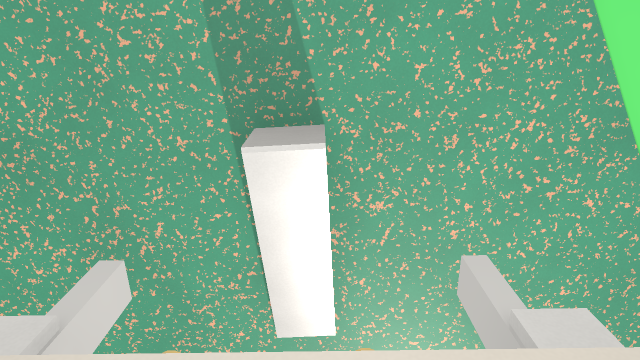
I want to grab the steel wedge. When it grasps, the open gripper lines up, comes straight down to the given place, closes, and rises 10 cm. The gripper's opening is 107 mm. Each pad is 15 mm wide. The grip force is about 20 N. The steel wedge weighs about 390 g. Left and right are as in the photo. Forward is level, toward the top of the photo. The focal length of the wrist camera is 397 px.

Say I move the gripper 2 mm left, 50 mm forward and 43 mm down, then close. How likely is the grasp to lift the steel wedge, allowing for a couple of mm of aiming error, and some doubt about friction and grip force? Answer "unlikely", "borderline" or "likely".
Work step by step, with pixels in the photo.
Open fingertips: [152, 104] and [430, 99]
Their height above the table: 7 mm
Way in: clear.
Between the pads: nothing. They close 3 mm to the side of it.
Answer: unlikely
